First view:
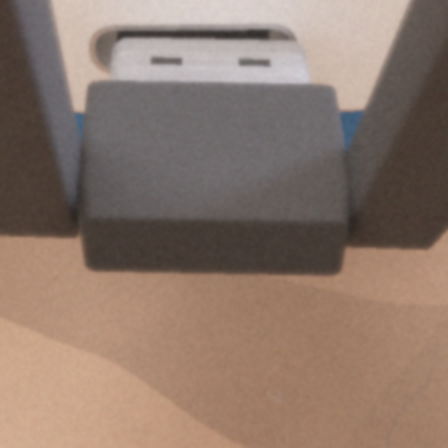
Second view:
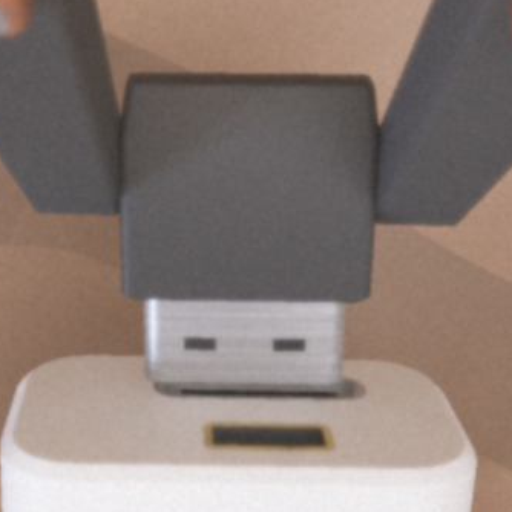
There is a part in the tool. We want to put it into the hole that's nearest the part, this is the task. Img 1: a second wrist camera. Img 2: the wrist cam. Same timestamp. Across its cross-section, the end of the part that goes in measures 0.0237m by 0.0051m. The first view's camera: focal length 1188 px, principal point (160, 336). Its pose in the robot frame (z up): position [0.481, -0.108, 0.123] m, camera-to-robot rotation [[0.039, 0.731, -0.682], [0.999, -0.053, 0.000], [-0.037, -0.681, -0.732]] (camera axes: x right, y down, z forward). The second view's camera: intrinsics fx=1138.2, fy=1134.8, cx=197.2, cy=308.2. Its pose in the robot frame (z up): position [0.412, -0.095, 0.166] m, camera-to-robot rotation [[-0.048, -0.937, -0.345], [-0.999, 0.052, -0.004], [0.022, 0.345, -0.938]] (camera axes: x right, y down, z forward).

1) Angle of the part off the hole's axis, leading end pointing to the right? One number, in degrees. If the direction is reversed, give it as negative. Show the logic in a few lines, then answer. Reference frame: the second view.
Leading end at (243, 375)
30 mm back along its center line: (248, 131)
If it were straight, that would be at (254, 129)
The difference has a component of 6.0 px to the left
At about 9.01 px/mm, that's 6.0 / 9.01 = 0.7 mm
Its tail end leans asin(0.7 / 30) = 1° that way, so its leading end points to the right
So: 1

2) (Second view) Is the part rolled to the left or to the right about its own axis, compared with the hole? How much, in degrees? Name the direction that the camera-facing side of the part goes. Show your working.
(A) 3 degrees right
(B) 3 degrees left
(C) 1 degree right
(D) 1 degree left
Across its leading end, its midline runs from (145, 374) to (341, 376)
Matched to the hole, that would run from (145, 376) to (341, 374)
So it's rolled about 3° to the left
So: B

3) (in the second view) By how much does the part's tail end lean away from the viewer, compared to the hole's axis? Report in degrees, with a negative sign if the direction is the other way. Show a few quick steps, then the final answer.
If it were straight, the part would be seen about 67° from end-on
It's seen about 64° from end-on
Its tail end leans 67 - 64 = 3° toward the viewer, so its leading end points away from the viewer
So: -3
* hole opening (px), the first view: (192, 49)
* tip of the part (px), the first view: (208, 56)
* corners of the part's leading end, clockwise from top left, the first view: (112, 36), (307, 40), (302, 76), (113, 73)
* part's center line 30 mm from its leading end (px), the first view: (213, 211)
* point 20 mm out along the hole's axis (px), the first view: (189, 151)
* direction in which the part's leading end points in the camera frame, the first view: [0.01, -0.71, 0.71]
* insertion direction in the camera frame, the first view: [0.04, -0.73, 0.68]
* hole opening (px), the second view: (259, 387)
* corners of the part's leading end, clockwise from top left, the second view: (147, 365), (339, 367), (343, 386), (144, 383)
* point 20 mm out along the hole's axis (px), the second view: (267, 228)
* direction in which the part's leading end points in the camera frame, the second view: [0.00, 0.92, 0.38]
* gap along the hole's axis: 1.4 mm
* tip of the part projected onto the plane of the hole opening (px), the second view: (243, 386)
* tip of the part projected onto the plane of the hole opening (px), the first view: (209, 50)

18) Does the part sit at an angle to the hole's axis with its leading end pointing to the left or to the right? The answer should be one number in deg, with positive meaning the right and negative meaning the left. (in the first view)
-1
